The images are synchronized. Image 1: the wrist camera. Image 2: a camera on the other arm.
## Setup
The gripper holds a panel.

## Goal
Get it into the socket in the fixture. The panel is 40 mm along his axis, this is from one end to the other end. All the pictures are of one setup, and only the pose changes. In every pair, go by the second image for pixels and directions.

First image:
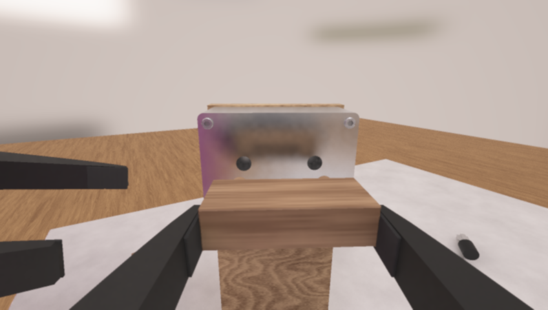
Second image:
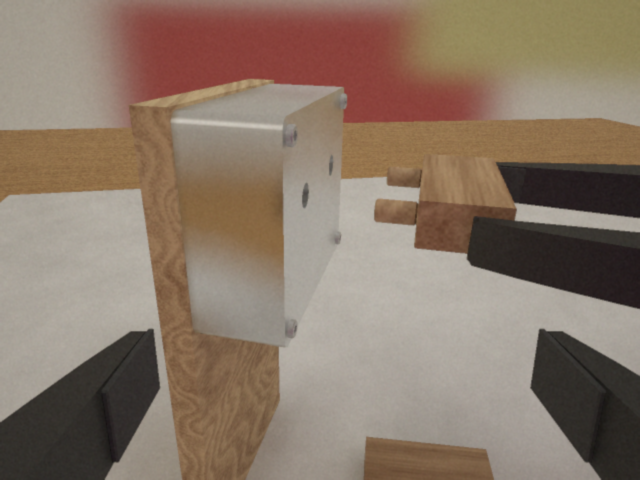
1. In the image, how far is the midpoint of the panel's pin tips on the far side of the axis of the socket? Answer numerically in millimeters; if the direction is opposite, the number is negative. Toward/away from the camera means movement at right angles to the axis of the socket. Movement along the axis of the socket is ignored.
+0.6
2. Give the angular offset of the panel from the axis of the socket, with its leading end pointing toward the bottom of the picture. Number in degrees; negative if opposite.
+1
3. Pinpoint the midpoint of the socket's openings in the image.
(319, 178)
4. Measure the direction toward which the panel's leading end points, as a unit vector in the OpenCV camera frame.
[-0.97, -0.10, 0.20]

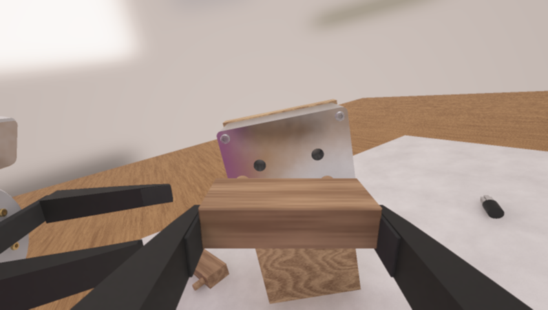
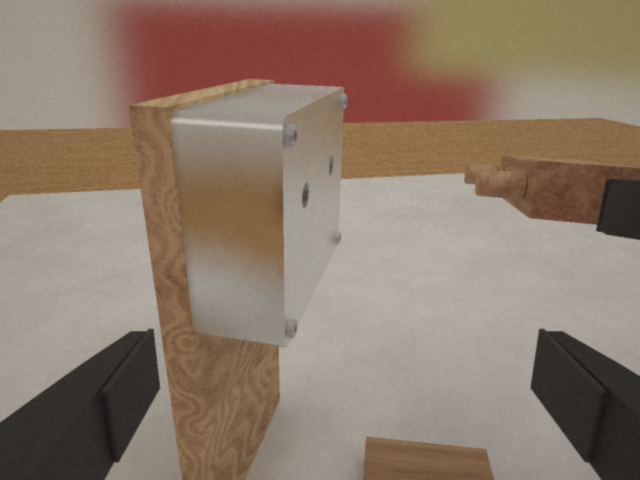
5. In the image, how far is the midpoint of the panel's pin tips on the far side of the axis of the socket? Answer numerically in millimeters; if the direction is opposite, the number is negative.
-5.1
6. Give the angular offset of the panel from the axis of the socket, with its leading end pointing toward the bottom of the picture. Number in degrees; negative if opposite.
0
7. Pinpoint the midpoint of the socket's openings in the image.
(319, 178)
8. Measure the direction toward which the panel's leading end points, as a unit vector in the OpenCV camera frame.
[-0.97, -0.11, 0.20]

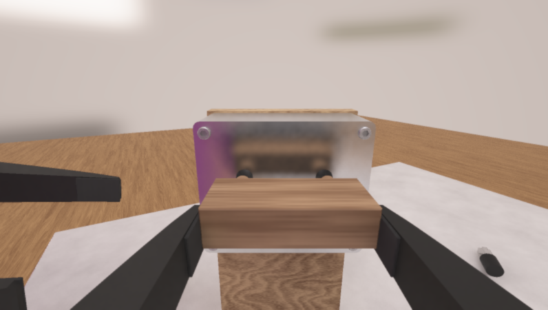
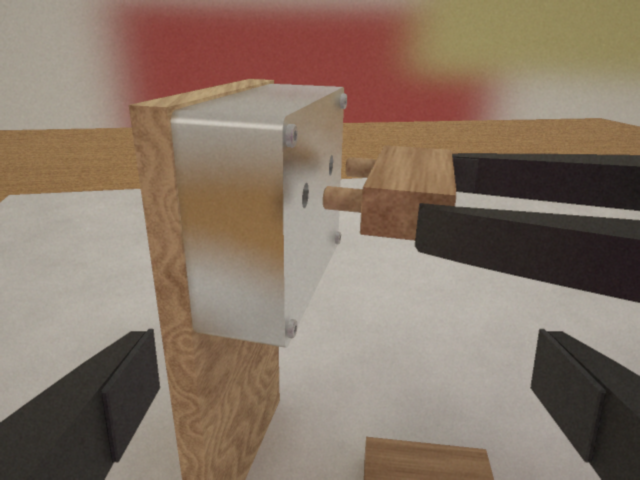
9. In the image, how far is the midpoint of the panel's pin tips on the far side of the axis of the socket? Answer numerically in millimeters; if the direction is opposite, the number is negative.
0.0
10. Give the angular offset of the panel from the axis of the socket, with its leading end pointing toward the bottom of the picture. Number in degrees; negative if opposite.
0
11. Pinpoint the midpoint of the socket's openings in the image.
(319, 178)
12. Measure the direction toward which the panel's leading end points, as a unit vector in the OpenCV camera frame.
[-0.97, -0.11, 0.20]

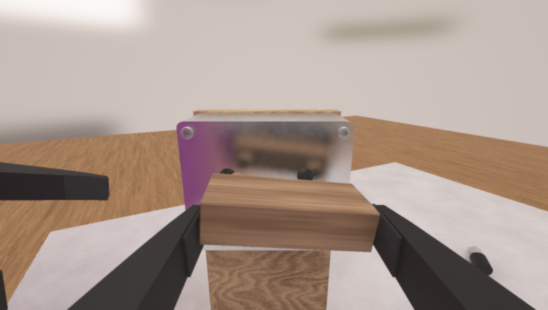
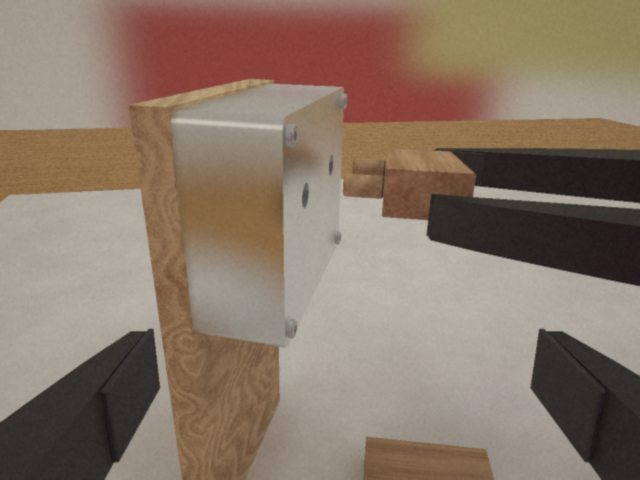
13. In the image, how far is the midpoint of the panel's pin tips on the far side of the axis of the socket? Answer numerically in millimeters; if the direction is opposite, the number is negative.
+6.0
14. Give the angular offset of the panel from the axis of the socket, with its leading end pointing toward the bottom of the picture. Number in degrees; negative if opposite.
+1
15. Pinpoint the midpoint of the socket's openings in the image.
(319, 178)
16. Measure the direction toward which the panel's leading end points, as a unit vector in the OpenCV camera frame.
[-0.99, -0.08, 0.13]

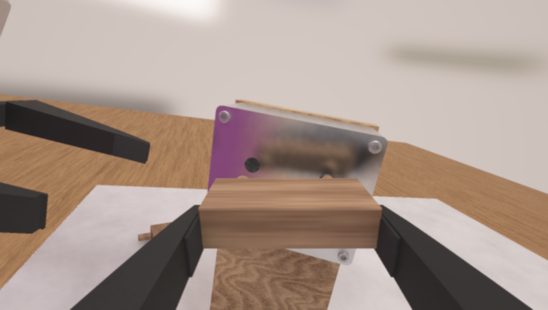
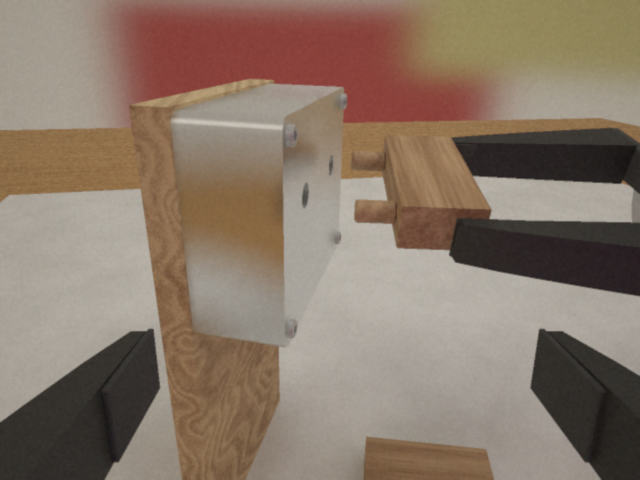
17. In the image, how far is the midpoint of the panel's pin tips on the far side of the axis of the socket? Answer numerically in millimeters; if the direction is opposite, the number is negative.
+0.2
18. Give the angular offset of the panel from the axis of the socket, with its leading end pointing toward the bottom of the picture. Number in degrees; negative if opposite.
+3
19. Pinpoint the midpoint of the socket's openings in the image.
(319, 178)
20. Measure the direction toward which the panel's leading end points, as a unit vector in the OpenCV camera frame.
[-1.00, -0.04, 0.01]

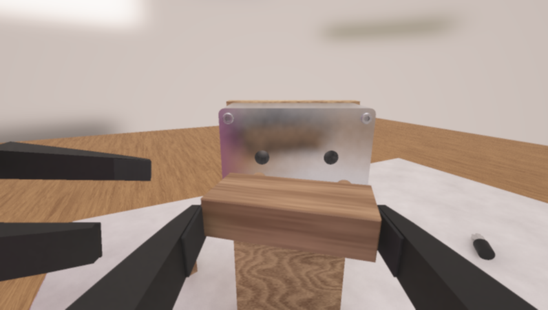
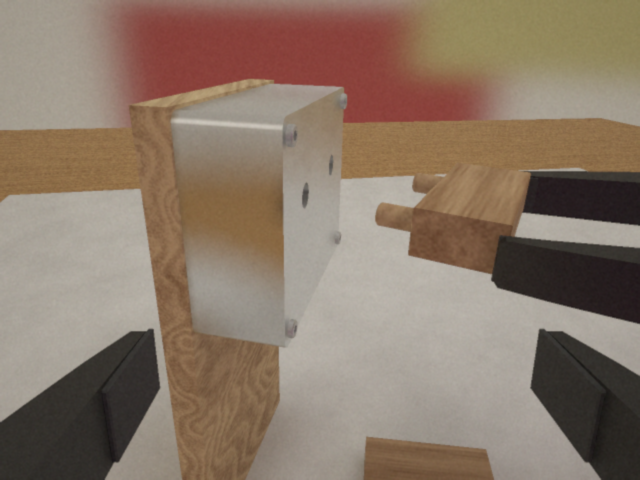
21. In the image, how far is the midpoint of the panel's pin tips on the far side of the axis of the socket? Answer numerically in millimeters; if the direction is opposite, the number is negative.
+0.5
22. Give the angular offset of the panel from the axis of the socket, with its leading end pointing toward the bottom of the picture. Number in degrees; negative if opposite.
-4
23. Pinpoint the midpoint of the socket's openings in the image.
(319, 178)
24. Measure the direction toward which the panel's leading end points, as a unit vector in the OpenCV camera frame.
[-0.89, -0.21, 0.41]
